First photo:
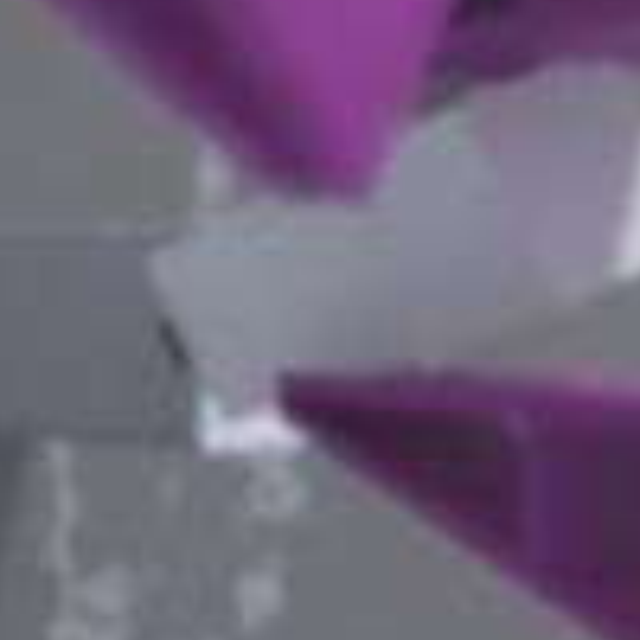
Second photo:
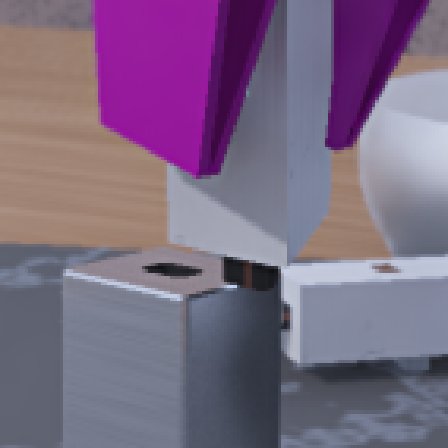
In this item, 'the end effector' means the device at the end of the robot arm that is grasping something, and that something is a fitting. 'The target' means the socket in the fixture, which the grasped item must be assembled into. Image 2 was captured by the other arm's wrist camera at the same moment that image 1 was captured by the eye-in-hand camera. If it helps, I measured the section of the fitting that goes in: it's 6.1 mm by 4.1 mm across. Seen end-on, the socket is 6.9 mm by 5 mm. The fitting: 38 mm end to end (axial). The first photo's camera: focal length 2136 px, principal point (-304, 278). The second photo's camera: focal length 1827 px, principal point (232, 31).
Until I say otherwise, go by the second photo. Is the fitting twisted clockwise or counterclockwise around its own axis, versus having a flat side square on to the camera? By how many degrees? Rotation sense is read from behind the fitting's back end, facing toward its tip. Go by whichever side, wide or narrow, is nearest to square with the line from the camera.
clockwise, 23 degrees
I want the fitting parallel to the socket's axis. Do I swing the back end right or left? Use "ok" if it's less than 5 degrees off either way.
ok
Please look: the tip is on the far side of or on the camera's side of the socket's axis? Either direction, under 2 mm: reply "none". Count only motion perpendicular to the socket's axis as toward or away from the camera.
camera's side
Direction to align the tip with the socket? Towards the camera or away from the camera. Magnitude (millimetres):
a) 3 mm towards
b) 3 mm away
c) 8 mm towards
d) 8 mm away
d
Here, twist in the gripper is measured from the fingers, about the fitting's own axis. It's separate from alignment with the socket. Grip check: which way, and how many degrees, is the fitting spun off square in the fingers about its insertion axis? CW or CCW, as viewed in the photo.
CCW 19°
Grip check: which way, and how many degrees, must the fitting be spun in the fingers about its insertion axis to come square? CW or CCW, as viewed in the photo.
CW 19°
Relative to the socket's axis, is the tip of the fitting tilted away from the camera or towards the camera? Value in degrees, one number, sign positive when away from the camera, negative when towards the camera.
20
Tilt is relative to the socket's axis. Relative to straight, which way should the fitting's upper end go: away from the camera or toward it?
Its upper end should go away from the camera.
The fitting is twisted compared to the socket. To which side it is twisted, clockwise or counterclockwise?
Counterclockwise
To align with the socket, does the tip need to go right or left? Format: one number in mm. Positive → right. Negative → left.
-9
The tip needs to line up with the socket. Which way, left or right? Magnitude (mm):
left, 9 mm
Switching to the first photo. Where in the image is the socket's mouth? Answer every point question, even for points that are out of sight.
(290, 336)
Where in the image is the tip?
(196, 334)
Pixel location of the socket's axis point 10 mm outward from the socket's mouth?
(401, 339)
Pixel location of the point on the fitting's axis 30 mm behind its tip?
(487, 212)
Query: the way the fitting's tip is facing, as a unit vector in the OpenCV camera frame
[-0.38, 0.27, 0.88]
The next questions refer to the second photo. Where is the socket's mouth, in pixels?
(172, 270)
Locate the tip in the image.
(251, 278)
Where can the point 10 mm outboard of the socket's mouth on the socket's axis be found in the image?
(173, 183)
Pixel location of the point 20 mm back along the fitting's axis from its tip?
(250, 118)
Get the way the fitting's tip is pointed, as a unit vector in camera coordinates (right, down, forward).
[0.01, 0.90, 0.43]
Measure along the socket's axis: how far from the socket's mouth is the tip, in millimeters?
1 mm
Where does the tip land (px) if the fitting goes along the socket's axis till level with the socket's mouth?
(251, 287)
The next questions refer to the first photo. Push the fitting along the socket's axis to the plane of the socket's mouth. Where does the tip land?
(185, 334)
